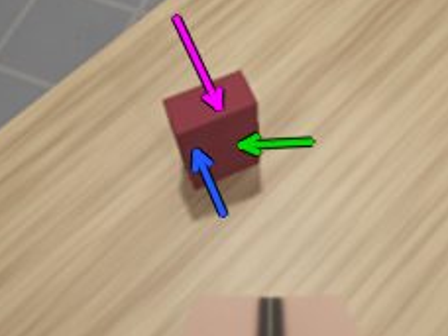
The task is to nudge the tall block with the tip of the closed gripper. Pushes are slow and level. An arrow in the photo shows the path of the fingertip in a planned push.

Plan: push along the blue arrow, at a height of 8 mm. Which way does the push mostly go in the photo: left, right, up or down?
up

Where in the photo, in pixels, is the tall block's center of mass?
(216, 134)

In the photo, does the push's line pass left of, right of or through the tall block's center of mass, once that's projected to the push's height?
Left of it

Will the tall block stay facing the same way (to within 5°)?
No.
